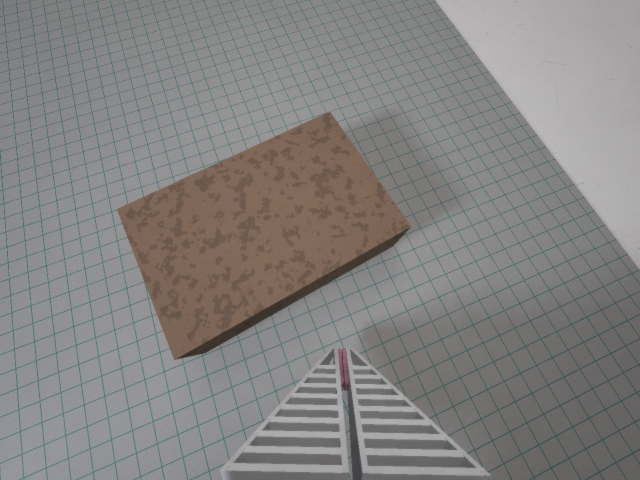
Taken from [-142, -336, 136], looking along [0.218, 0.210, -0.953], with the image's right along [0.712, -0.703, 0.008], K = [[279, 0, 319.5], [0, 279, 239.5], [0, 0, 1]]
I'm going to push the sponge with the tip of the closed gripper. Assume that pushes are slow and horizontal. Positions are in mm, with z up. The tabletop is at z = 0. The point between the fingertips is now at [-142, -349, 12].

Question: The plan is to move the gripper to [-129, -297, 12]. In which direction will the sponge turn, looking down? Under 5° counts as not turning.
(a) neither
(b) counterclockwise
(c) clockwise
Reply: a

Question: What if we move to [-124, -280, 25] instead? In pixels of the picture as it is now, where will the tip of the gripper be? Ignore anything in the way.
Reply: [256, 202]

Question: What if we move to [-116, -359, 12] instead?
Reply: [399, 325]

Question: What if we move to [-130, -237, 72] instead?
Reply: [117, 53]

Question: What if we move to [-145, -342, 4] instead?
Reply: [322, 344]

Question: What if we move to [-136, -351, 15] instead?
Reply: [355, 345]
